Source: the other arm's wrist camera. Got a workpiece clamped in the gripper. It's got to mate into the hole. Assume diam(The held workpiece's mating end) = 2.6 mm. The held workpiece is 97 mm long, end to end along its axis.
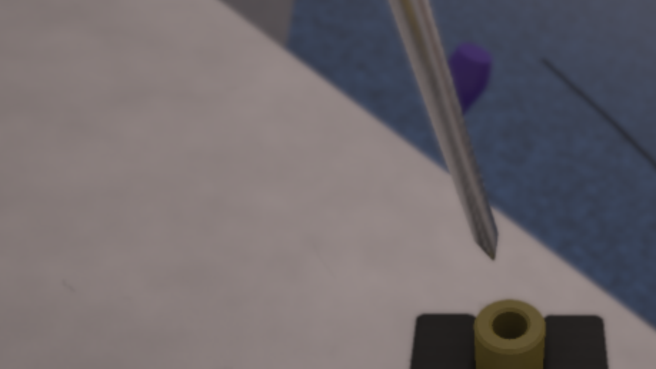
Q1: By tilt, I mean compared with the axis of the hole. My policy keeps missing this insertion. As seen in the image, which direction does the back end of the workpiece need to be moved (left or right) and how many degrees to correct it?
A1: Right, 11 degrees
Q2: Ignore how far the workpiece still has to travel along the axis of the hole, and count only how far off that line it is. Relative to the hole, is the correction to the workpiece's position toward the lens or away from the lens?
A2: Away from the lens
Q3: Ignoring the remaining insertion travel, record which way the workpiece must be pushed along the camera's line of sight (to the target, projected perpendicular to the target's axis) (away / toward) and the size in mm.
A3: Away, 0.8 mm
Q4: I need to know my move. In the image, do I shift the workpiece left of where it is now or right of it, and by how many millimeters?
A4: Right of it, 1.7 mm
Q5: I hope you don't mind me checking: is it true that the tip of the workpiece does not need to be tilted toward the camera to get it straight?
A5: No
